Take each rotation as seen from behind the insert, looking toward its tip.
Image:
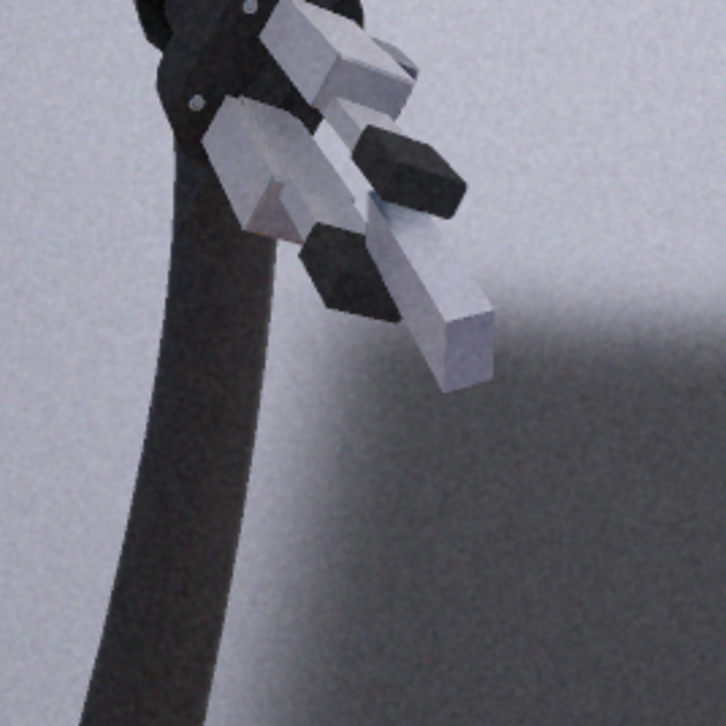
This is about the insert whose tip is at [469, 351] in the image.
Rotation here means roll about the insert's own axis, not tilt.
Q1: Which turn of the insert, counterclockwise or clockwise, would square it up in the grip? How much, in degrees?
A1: 27.7° counterclockwise
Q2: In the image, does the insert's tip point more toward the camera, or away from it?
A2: Toward
